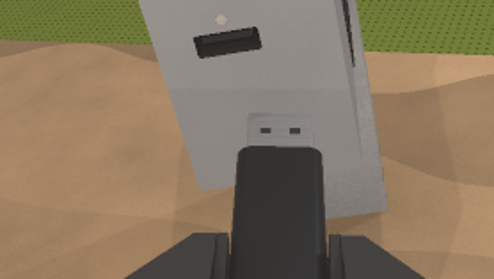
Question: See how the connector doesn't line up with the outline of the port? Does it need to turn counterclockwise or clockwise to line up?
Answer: counterclockwise

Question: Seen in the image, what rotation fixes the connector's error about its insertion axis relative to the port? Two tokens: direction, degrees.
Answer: anticlockwise 12

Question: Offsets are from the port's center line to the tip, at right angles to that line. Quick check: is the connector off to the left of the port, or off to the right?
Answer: It's off to the right.

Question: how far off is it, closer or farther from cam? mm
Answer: farther, 11.0 mm

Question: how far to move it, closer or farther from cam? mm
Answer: closer, 11.0 mm

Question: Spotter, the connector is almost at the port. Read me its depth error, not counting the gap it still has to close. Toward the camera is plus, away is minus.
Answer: -11.0 mm
